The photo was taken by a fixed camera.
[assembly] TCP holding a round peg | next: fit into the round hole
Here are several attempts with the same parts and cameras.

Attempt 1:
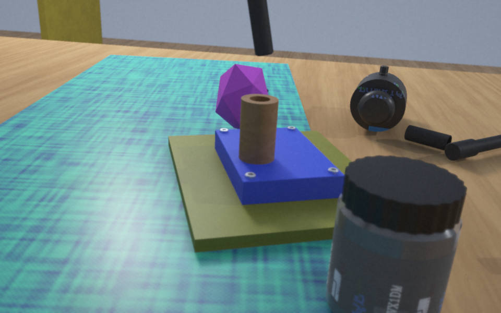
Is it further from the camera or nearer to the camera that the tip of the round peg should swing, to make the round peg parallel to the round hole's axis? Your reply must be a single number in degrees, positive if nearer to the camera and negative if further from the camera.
-4
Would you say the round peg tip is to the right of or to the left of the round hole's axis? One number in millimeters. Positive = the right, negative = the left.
1.2
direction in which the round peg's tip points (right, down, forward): [0.15, 0.94, 0.31]
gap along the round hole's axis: 26.5 mm

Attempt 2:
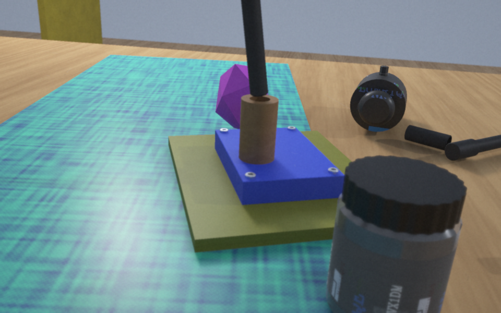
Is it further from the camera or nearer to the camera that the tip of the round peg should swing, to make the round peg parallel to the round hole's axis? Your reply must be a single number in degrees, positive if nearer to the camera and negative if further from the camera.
-2
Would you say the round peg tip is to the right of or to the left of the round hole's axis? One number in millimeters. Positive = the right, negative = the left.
-0.5
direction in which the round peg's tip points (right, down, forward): [0.10, 0.94, 0.34]
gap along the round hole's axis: 3.0 mm

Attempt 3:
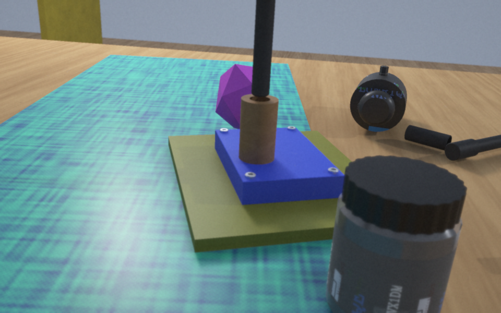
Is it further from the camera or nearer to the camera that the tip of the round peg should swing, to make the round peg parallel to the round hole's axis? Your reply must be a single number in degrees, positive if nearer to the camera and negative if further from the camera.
0
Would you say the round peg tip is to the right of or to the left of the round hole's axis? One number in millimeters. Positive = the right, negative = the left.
0.0
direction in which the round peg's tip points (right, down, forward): [-0.05, 0.93, 0.37]
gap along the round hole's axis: 2.2 mm

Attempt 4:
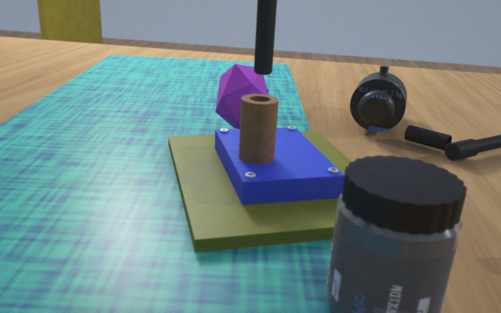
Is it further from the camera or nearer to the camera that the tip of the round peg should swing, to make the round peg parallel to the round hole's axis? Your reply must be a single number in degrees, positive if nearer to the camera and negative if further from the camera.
0
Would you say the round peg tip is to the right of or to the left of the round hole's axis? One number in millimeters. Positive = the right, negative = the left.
0.8
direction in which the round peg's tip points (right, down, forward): [-0.05, 0.93, 0.37]
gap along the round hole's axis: 15.5 mm
